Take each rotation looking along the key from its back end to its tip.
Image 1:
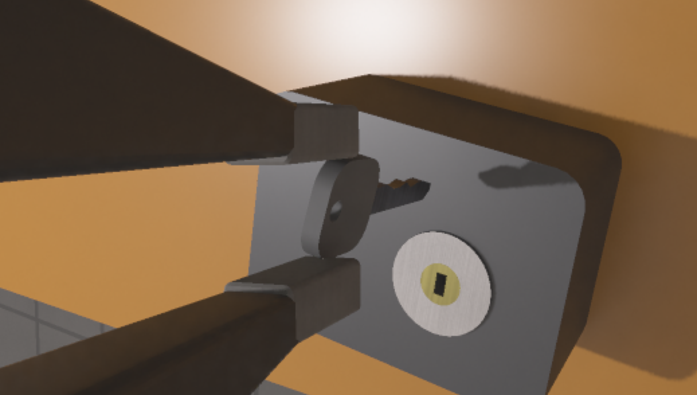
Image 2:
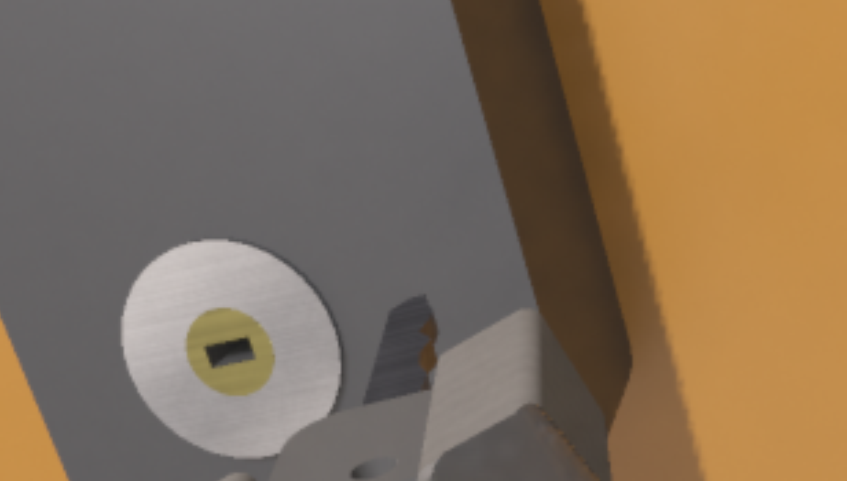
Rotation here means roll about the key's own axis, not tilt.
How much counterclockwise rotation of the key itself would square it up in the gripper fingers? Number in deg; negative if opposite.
16
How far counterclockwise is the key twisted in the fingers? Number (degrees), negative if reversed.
-16
